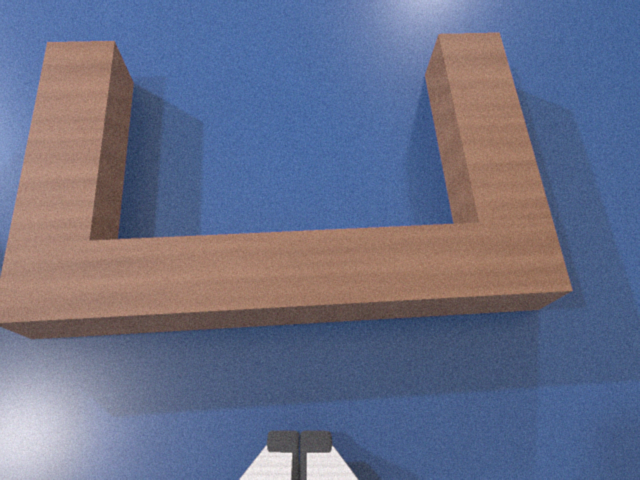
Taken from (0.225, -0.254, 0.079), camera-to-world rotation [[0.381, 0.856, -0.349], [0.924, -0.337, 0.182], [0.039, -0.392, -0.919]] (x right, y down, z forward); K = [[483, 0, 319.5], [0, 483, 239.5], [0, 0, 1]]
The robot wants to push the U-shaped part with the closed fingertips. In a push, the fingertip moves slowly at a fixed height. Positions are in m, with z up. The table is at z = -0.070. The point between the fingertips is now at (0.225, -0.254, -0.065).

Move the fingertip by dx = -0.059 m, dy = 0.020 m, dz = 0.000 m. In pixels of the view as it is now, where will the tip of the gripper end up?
(288, 240)

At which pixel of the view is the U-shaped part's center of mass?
(288, 209)

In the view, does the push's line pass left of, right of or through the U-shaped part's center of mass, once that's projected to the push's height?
Through it

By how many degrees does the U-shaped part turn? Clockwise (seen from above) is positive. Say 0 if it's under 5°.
0

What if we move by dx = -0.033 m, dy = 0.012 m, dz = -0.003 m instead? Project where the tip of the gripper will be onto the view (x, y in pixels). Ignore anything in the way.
(296, 323)

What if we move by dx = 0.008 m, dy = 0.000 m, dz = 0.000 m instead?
(310, 478)

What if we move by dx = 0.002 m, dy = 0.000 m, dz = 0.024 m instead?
(302, 457)
